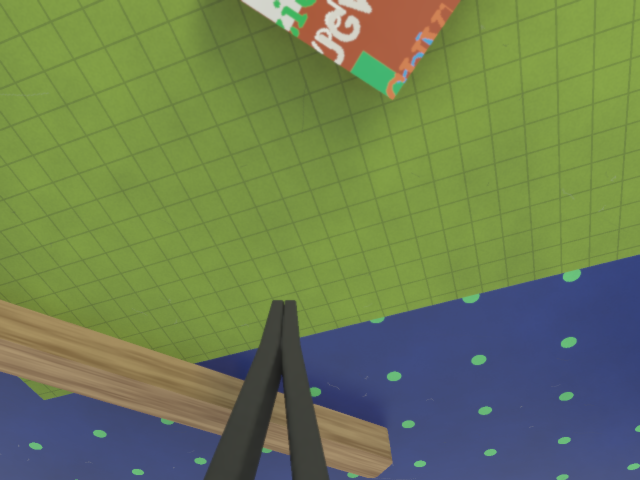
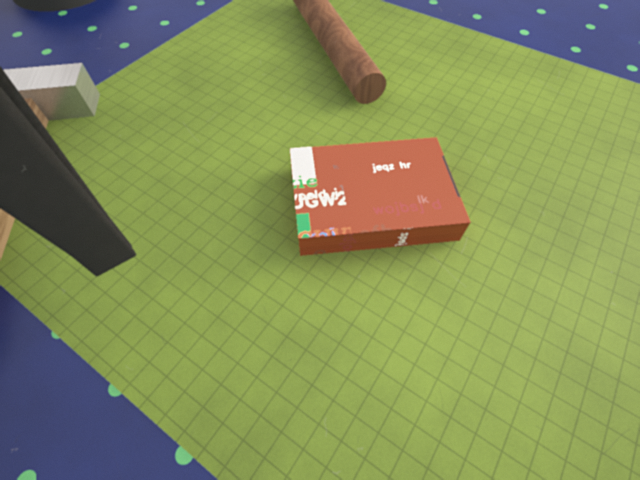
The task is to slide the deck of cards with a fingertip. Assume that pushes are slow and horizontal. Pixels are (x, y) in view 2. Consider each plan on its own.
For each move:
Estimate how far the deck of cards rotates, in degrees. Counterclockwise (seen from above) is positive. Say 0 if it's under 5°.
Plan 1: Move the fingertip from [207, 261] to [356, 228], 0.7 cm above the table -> 22
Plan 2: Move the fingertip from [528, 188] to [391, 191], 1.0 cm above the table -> 0
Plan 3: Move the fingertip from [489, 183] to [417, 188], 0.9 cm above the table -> 0
